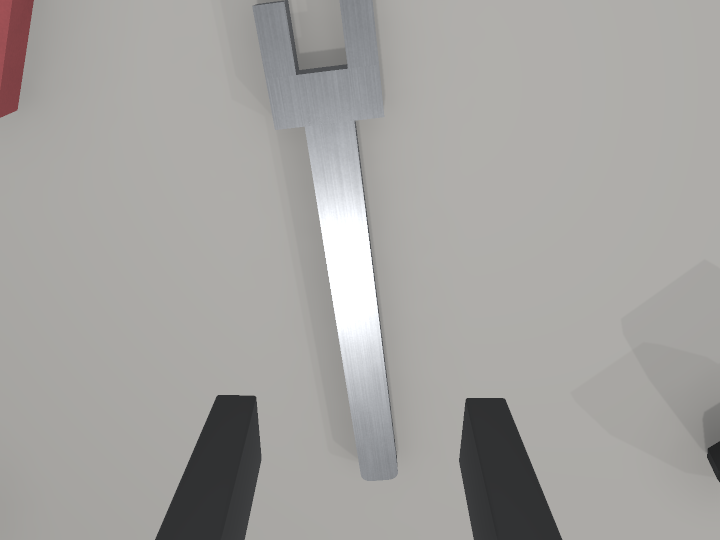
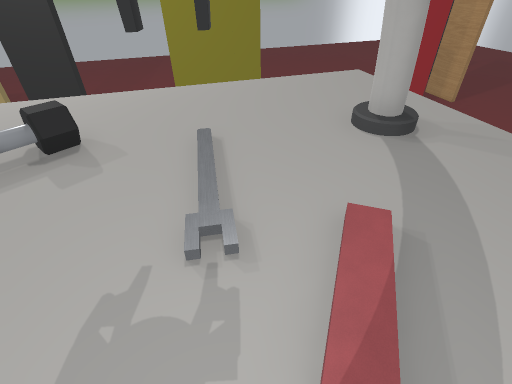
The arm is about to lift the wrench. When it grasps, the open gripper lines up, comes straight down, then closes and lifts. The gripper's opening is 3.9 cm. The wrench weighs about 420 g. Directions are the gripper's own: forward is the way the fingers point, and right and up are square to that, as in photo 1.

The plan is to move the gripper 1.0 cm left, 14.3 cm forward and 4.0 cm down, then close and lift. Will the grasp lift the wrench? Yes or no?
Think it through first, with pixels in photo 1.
Open fingertips: (293, 272) and (383, 273)
Their height above the table: 0.6 cm
Way in: clear.
The fingers overlap it by 0.6 cm from their tips.
Width at the pads: 1.9 cm
Once gripped, the pads press on it head-on.
Weight: about 420 g
Center of mass: (349, 258), 0.7 cm horizontally from the middle of where it's gripped
The pads can hold that.
Answer: Yes

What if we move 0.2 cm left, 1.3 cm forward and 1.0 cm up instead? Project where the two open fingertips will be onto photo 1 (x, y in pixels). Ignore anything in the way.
(256, 346) and (448, 348)

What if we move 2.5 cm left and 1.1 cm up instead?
(121, 380) and (333, 382)

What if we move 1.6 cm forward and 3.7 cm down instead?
(279, 503) and (440, 505)

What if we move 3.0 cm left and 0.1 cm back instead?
(100, 430) and (304, 432)

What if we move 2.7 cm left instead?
(116, 427) and (319, 429)
